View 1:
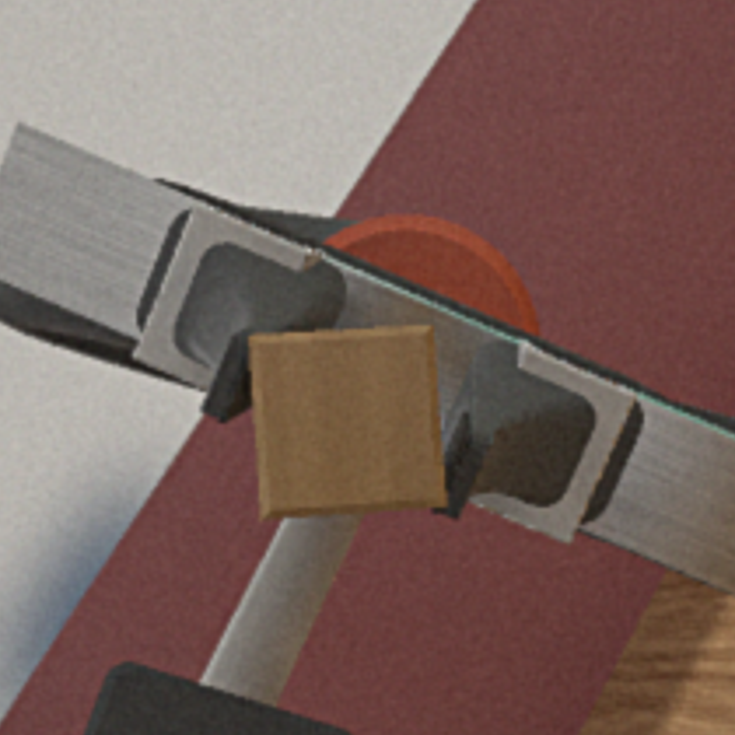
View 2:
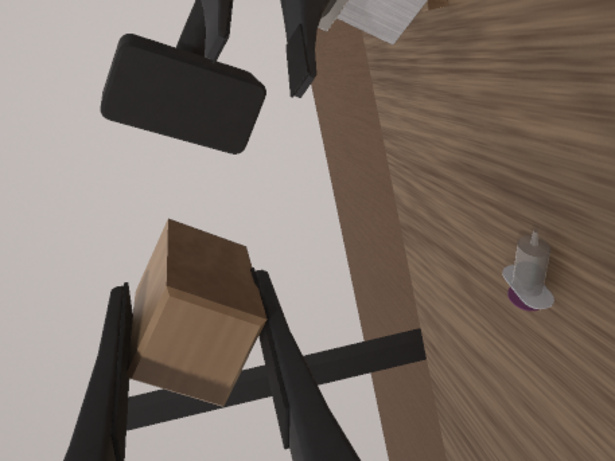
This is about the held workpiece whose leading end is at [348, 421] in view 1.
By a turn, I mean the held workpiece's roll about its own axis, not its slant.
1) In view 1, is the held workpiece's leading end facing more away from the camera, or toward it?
Toward
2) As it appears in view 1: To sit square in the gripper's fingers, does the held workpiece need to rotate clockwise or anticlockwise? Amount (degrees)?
Clockwise, 27°
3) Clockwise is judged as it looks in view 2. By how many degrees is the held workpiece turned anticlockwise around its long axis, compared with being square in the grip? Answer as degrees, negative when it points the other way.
-27
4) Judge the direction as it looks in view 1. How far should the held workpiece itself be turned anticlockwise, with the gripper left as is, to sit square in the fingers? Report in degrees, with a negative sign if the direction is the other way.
-27
